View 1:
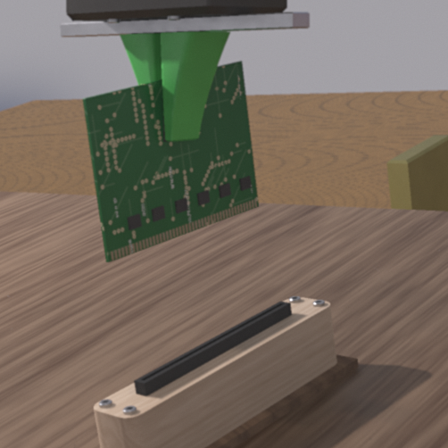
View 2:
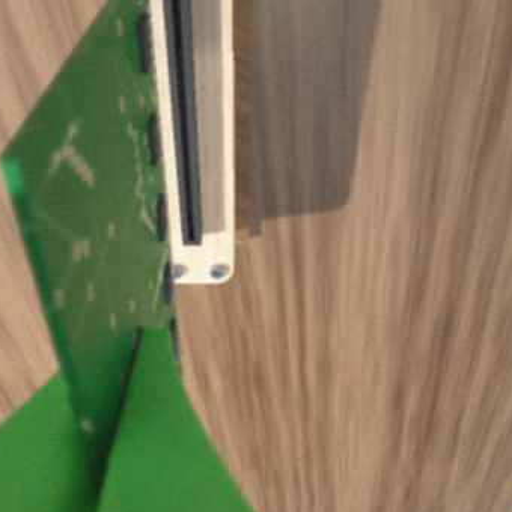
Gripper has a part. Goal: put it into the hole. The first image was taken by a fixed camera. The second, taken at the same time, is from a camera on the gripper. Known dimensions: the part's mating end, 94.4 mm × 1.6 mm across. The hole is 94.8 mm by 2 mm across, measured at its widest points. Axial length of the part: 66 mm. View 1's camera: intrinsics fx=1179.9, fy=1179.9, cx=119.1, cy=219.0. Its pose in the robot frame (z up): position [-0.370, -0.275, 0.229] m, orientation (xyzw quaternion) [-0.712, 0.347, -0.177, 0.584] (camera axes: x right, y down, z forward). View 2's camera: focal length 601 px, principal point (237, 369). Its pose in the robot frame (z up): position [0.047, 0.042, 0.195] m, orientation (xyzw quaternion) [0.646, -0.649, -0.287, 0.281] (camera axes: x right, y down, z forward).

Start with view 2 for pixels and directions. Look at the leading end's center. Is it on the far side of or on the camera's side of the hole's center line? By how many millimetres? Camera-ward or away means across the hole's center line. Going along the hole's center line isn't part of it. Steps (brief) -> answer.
View 2: leading end at (167, 234), hole at (181, 83)
View 1: leading end at (187, 232), hole at (216, 339)
Let g be the gap along the axis, d the offset away from view 2's camera, and s the offset to the right in view 2
s ≈ 2.2 mm
In view 2 it looks 27.9 mm out along the axis: 0.38 g + 0.92 d - 0.02 s = 27.9
In view 1 it looks 46.1 mm out along the axis: 0.93 g - 0.2 d - 0.3 s = 46.1
Solving: g = 52.2 mm, d = 8.8 mm
Answer: far side, 8.8 mm
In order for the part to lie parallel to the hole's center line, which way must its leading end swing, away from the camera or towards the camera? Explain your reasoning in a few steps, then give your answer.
If it were straight, the part would be seen about 35° from end-on
It's seen about 33° from end-on
Its rear end leans 35 - 33 = 2° towards the camera, so its leading end points away from the camera
Answer: towards
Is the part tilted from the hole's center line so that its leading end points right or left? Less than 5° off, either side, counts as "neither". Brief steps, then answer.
Leading end at (167, 234)
20 mm back along its center line: (154, 295)
If it were straight, that would be at (158, 299)
The difference has a component of 3.7 px left
At about 5.61 px/mm, that's 3.7 / 5.61 = 0.7 mm
Its rear end leans asin(0.7 / 20) = 2° that way, so its leading end points right
Answer: neither
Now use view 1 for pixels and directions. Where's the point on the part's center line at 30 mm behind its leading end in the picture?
(178, 163)
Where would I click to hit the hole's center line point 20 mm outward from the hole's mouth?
(210, 296)
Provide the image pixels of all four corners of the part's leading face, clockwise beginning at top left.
(110, 260), (252, 207), (255, 207), (113, 261)
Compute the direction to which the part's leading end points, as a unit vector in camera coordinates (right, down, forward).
[0.14, 0.97, 0.21]
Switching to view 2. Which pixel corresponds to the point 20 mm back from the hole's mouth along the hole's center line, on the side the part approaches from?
(174, 119)
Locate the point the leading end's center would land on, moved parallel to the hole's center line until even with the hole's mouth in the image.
(184, 118)
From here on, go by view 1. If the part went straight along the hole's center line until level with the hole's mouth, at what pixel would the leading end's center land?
(203, 346)
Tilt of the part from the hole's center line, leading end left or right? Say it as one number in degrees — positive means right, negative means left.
-1
